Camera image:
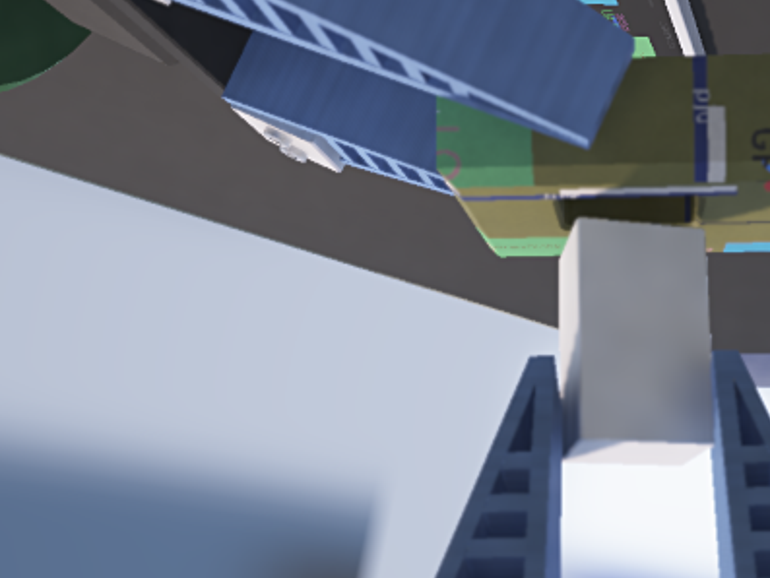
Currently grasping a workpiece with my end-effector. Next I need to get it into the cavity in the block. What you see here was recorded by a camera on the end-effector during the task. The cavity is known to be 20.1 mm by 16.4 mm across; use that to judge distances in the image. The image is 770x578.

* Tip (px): (629, 244)
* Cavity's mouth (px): (629, 214)
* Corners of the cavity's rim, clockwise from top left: (556, 199), (702, 196), (694, 227), (565, 230)
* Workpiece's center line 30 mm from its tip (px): (635, 443)
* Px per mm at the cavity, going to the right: 6.8
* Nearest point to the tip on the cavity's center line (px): (630, 244)
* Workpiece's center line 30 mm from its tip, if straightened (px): (633, 449)
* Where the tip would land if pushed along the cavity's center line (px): (629, 214)
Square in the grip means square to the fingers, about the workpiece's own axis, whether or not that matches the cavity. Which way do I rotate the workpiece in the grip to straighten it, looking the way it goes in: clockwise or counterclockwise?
counterclockwise
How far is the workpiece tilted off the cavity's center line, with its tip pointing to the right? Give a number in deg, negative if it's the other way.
-1
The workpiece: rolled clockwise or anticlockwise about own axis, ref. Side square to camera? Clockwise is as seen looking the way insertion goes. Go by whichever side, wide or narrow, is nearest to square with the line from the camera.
Clockwise
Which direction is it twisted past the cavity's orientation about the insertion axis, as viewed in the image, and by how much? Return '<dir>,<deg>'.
clockwise,15
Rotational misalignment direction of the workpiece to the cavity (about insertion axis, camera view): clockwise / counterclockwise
clockwise
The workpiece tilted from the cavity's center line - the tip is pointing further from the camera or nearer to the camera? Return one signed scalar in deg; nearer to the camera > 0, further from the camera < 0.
-12
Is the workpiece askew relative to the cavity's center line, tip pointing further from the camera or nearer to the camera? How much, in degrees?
Further, 12°
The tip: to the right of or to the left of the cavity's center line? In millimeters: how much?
0.0 mm
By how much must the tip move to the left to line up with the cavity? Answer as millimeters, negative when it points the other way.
0.0
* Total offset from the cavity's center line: 0.1 mm
